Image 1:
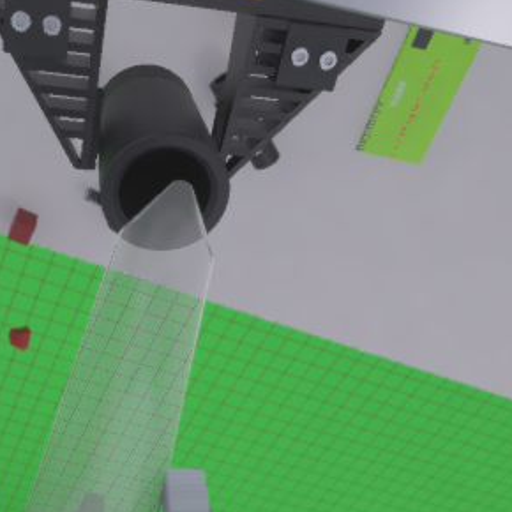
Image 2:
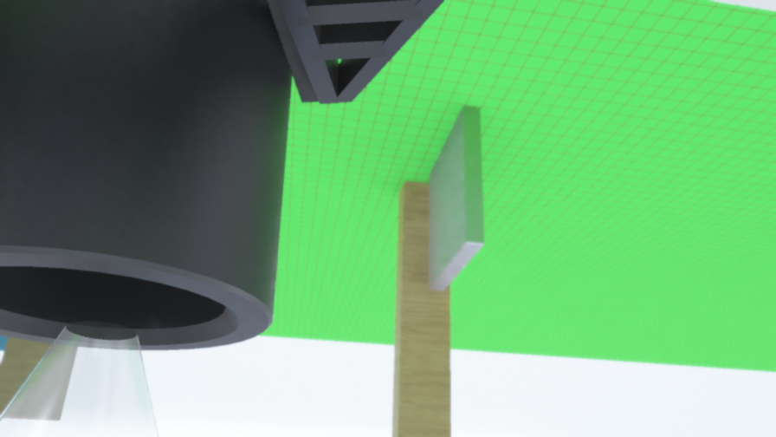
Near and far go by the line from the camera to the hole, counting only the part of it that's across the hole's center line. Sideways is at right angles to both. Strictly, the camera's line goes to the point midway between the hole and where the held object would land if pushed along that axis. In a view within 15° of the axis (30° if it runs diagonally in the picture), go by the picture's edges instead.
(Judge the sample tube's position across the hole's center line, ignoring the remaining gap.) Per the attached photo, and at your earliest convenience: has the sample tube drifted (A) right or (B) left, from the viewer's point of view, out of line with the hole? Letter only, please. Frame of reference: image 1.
A
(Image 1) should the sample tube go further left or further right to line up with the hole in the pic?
further left
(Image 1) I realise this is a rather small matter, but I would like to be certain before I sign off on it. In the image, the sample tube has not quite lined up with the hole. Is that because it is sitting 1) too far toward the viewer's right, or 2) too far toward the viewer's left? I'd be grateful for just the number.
1
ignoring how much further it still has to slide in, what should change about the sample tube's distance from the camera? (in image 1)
make it farther
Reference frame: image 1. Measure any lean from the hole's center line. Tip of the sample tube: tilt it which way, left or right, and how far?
23° to the left
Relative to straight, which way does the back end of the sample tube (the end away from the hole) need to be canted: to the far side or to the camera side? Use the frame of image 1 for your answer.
Camera side
